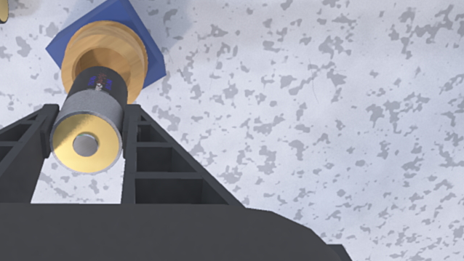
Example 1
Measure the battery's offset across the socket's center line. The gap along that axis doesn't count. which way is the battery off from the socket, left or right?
right
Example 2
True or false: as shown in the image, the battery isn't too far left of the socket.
True
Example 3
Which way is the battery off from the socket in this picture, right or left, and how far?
Right, 0.9 mm
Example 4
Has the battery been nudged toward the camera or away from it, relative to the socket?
Away from it
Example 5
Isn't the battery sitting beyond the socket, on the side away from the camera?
Yes
